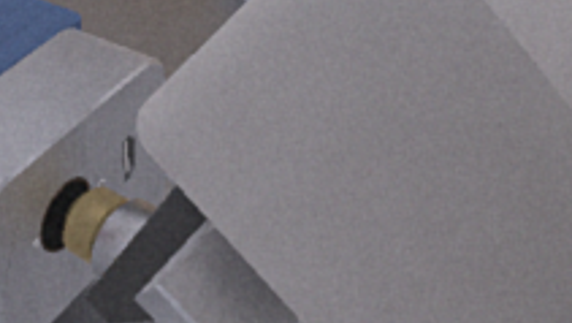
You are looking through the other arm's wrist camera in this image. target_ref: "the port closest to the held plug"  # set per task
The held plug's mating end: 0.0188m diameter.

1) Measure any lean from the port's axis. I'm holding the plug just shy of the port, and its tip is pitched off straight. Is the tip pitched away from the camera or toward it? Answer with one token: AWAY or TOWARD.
AWAY
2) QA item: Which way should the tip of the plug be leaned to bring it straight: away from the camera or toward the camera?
The tip should be leaned 5.5° toward the camera.
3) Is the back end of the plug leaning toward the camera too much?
Yes
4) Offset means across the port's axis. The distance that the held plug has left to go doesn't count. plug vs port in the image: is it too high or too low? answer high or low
high
